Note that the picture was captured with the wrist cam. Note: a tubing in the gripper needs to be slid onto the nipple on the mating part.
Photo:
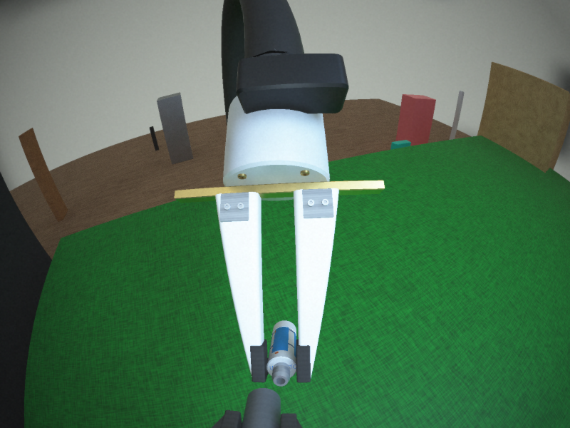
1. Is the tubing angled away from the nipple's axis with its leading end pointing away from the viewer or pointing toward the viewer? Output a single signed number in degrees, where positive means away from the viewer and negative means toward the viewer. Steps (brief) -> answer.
Leading end at (263, 399)
10 mm back along its center line: (262, 413)
If it were straight, that would be at (261, 414)
The difference has a component of 1.2 px toward the viewer
At about 1.45 px/mm, that's 1.2 / 1.45 = 0.8 mm
Its tail end leans asin(0.8 / 10) = 5° that way, so its leading end points away from the viewer
So: 5

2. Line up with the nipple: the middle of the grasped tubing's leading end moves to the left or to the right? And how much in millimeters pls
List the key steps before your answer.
Leading end at (263, 399), nipple at (280, 381)
Gap along the axis ≈ 22.9 mm
Pushed straight on, it lands at (268, 372)
Its miss has a component of 13.0 px to the left
Scale that way ≈ 1.87 px/mm
Offset = 13.0 / 1.87 = 7.0 mm
So: right, 7.0 mm

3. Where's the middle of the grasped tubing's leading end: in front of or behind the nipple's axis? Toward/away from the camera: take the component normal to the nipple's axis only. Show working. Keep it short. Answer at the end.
Leading end at (263, 399), nipple at (280, 381)
Gap along the axis ≈ 22.9 mm
Pushed straight on, it lands at (268, 372)
Its miss has a component of 7.3 px toward the viewer
Scale that way ≈ 1.36 px/mm
Offset = 7.3 / 1.36 = 5.4 mm
So: in front

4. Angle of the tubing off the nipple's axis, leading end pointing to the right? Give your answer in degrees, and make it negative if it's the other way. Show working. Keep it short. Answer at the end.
Leading end at (263, 399)
10 mm back along its center line: (262, 413)
If it were straight, that would be at (261, 414)
The difference has a component of 1.0 px to the right
At about 2.39 px/mm, that's 1.0 / 2.39 = 0.4 mm
Its tail end leans asin(0.4 / 10) = 2° that way, so its leading end points to the left
So: -2
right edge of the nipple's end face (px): (287, 381)
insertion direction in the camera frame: [0.03, 0.00, 1.00]
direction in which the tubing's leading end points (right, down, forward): [-0.02, 0.08, 1.00]
